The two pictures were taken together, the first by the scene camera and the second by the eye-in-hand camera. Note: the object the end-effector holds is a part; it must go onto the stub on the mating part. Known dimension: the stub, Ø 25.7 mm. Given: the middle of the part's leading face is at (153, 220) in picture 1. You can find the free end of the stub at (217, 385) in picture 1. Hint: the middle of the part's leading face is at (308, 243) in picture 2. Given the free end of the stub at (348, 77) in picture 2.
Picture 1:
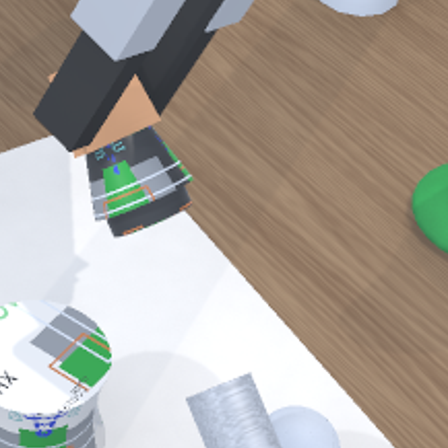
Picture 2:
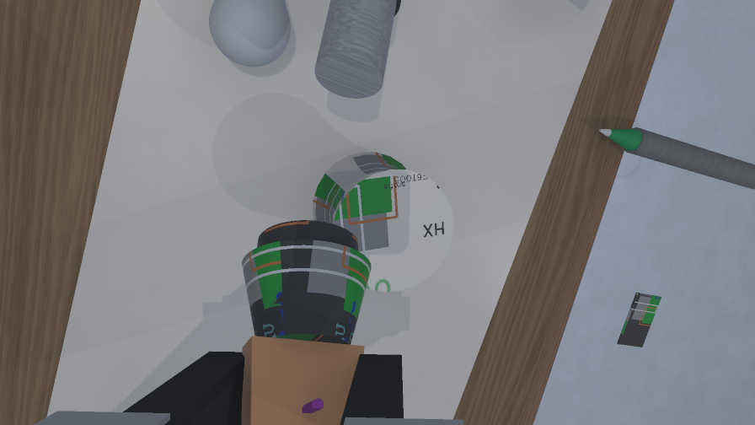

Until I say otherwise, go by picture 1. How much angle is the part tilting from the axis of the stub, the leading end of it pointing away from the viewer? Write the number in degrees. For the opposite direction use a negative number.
12

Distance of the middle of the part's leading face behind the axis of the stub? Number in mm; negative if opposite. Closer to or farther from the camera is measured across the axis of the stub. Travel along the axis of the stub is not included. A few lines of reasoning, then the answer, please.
Picture 1: leading end at (153, 220), stub at (217, 385)
Picture 2: leading end at (308, 243), stub at (348, 77)
Let g be the gap along the axis, d the offset away from picture 1's camera, and s the offset to the right in picture 1
s ≈ 1.5 mm
In picture 1 it looks 65.9 mm out along the axis: 1.0 g = 65.9
In picture 2 it looks -2.0 mm across the axis (right is positive): -0.62 d - 0.78 s = -2.0
Solving: g = 65.9 mm, d = 1.3 mm
=> 1.3

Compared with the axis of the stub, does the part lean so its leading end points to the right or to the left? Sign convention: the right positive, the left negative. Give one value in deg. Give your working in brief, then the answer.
Leading end at (153, 220)
30 mm back along its center line: (121, 147)
If it were straight, that would be at (122, 148)
The difference has a component of 1.0 px to the left
At about 2.67 px/mm, that's 1.0 / 2.67 = 0.4 mm
Its back end leans asin(0.4 / 30) = 1° that way, so its leading end points to the right
=> 1
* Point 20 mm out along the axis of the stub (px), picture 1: (196, 335)
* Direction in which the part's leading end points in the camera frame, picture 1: [0.40, 0.91, 0.08]
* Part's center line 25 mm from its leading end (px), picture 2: (305, 319)
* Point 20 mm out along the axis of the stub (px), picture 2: (339, 123)
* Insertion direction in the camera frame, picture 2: [0.14, -0.92, 0.37]
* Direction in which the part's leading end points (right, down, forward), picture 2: [-0.03, -0.87, 0.49]
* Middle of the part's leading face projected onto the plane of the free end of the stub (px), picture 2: (343, 76)
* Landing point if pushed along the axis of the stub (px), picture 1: (221, 384)

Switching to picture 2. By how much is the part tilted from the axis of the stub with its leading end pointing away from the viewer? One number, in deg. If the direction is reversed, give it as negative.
9

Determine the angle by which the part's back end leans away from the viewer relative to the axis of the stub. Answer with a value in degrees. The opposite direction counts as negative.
-9
